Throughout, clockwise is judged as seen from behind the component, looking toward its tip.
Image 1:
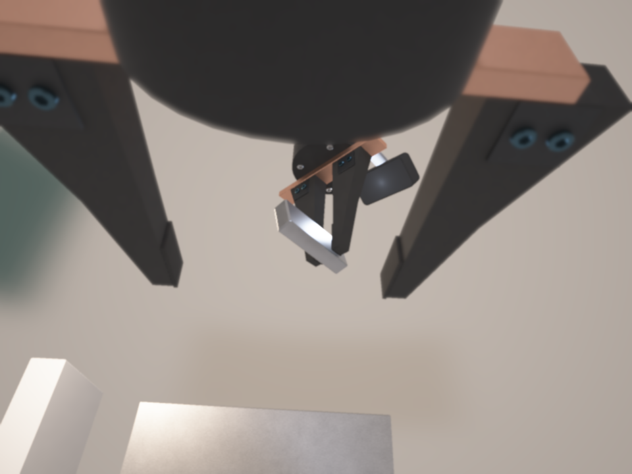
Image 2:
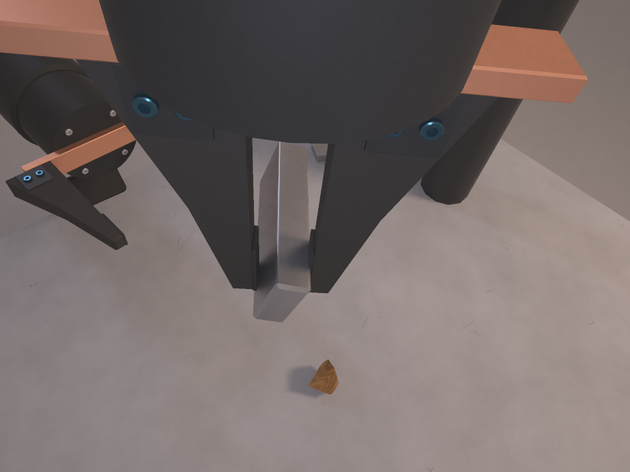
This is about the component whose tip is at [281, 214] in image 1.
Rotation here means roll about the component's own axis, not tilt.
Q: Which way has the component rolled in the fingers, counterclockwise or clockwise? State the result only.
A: clockwise
